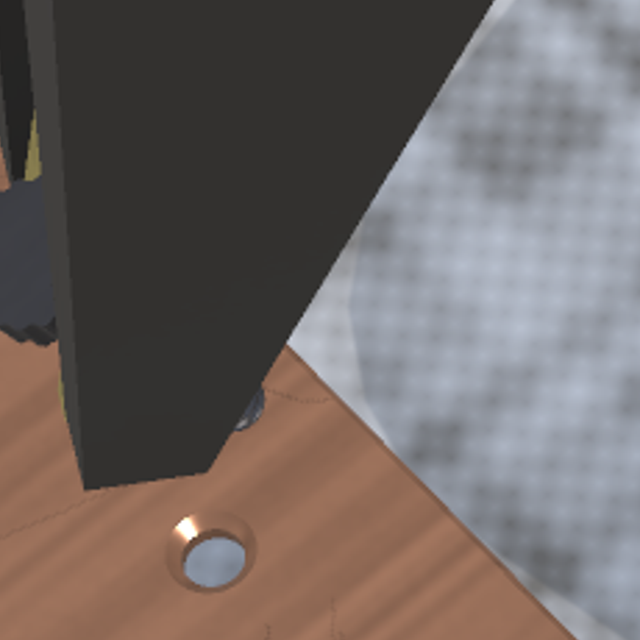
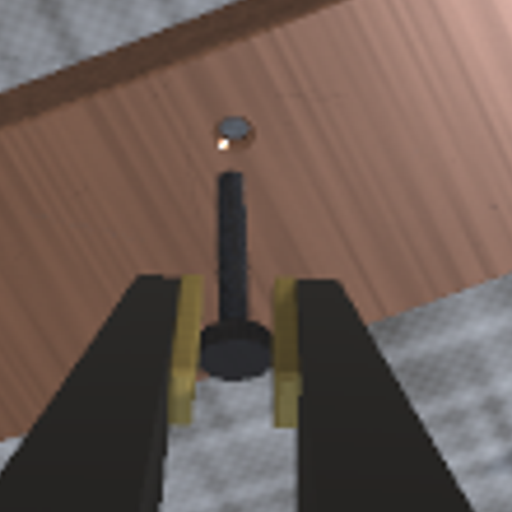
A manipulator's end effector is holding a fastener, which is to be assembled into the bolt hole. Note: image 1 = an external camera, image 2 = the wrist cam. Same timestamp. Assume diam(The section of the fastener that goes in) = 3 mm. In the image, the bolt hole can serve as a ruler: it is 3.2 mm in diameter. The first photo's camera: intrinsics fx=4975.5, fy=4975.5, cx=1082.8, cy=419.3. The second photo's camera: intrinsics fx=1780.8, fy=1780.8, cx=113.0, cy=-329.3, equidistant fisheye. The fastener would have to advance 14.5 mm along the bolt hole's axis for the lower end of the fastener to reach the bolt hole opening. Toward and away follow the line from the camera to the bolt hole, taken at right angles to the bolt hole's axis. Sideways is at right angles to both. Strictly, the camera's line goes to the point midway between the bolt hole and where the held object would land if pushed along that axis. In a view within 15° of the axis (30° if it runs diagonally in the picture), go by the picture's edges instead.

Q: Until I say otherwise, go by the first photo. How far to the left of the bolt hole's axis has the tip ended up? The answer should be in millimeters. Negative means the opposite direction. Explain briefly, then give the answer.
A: Tip at [238, 404], bolt hole at [211, 551]
Gap along the axis ≈ 14.5 mm
Pushed straight in, it lands at [281, 533]
Its miss has a component of 72.7 px to the right
Scale that way ≈ 20.07 px/mm
Offset = 72.7 / 20.07 = 3.6 mm
=> -3.6
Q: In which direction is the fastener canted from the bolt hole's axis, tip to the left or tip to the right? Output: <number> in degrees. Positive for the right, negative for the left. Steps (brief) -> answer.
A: Tip at [238, 404]
20 mm back along its center line: [53, 268]
If it were straight, that would be at [170, 200]
The difference has a component of 132.8 px to the left
At about 22.9 px/mm, that's 132.8 / 22.9 = 5.8 mm
Its rear end leans asin(5.8 / 20) = 17° that way, so its tip points to the right
=> +17
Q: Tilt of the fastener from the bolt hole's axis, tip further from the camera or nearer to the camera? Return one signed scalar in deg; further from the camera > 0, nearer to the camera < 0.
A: +3
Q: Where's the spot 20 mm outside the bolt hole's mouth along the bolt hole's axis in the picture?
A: [144, 370]
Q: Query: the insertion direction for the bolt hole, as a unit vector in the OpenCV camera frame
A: [0.00, 0.45, 0.89]
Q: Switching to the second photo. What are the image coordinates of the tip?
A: [230, 178]
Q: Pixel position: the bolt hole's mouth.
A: [234, 133]
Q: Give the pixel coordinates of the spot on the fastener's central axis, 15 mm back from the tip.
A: [233, 298]
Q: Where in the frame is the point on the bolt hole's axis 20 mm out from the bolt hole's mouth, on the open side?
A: [226, 239]
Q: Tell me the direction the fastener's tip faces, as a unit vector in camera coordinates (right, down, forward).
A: [0.02, -0.55, 0.83]
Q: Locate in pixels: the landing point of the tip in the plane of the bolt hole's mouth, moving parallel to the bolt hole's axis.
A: [235, 105]
